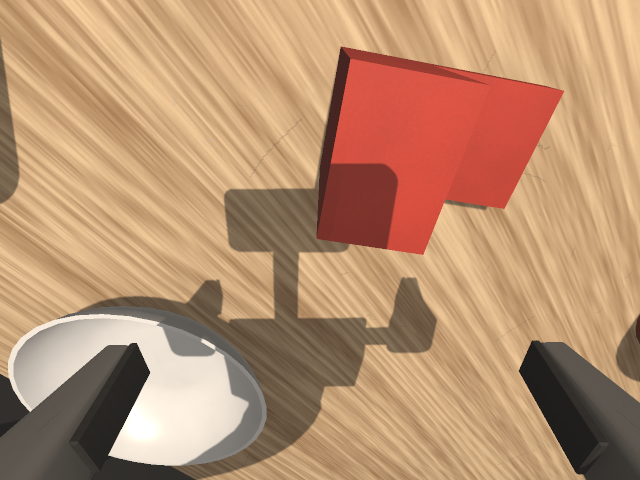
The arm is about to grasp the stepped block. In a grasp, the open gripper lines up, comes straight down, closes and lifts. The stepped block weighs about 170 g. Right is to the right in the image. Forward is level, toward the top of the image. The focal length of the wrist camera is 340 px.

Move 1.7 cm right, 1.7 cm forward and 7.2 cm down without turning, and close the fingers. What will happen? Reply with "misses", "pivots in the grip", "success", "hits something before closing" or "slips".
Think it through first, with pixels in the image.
Open fingertips: [245, 199] and [493, 195]
Their height above the table: 3.1 cm
Way in: clear.
The fingers overlap it by 3.9 cm from their tips.
Width at the pads: 3.8 cm
Once gripped, the pads press on it about 5° from head-on.
Weight: about 170 g
Center of mass: [402, 139], 2.7 cm horizontally from the middle of where it's gripped
The pads can hold that.
Answer: success
